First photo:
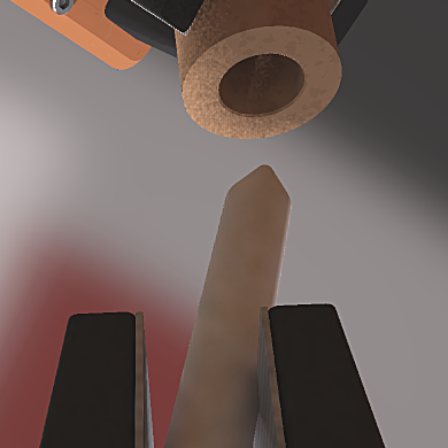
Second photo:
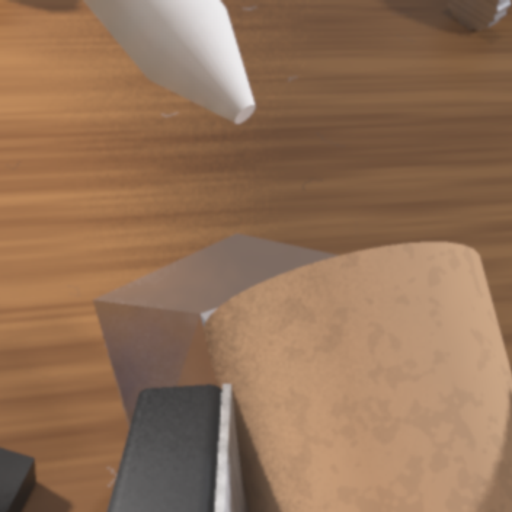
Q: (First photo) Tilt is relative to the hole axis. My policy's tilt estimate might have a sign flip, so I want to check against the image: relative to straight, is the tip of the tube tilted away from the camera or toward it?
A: The tip is tilted away from the camera.
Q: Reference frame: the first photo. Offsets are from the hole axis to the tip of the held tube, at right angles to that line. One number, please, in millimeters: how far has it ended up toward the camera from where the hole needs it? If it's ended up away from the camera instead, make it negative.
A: +3.4 mm
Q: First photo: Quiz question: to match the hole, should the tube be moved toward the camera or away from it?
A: Away from it
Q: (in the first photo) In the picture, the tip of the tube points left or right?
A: right
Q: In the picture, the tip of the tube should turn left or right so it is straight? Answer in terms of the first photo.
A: left
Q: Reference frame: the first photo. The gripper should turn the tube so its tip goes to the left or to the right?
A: So the tip goes to the left.
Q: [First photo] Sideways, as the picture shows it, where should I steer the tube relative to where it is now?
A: Further right
